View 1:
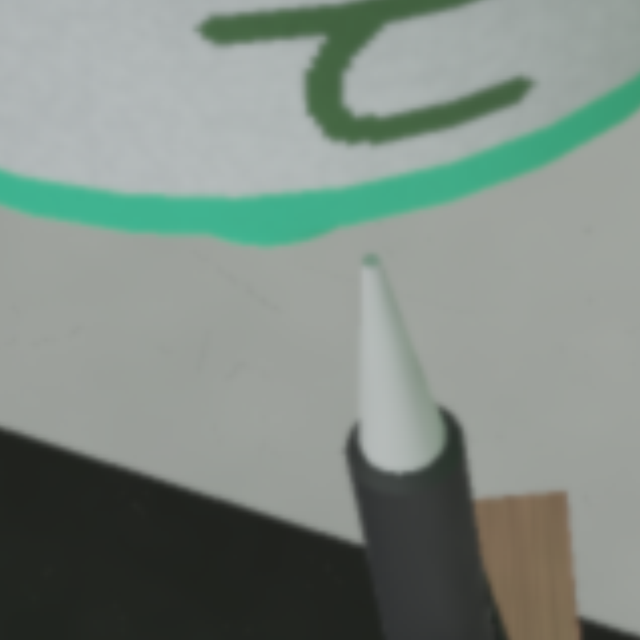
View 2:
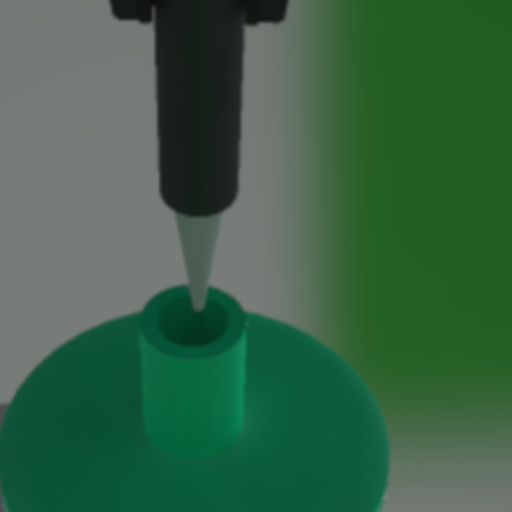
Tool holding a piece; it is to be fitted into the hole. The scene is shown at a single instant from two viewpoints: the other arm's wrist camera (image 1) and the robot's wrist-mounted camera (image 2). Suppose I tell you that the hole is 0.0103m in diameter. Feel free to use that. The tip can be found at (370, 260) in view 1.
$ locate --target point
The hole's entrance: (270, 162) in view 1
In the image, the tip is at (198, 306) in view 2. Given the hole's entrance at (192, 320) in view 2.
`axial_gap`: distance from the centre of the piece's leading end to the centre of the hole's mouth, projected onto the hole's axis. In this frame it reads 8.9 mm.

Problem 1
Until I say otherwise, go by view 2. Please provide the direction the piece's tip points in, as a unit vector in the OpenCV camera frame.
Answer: [-0.01, 0.55, 0.84]
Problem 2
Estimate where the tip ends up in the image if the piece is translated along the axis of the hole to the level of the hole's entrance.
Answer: (198, 354)
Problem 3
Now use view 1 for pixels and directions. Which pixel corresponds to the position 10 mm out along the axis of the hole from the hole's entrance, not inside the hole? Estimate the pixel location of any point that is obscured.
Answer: (278, 263)
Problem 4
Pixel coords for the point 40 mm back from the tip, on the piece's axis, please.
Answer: (429, 579)
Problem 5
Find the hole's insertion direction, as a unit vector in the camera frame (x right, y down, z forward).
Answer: [-0.05, -0.54, -0.84]
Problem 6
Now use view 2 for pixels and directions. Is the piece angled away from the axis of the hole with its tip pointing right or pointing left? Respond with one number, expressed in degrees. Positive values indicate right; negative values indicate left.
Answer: -0.2
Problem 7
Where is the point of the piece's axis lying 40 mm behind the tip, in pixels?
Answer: (199, 58)
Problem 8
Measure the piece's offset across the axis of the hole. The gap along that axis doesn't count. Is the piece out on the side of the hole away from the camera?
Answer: No
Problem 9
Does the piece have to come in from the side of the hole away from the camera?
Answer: No
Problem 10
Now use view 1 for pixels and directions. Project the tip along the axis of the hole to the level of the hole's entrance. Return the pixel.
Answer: (368, 170)
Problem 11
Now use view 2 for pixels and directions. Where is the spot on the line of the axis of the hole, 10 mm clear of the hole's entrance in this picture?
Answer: (192, 266)
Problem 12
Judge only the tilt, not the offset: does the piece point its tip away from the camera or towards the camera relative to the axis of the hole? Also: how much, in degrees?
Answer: away, 6.2 degrees
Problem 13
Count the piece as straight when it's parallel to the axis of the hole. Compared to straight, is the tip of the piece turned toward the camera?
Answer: No
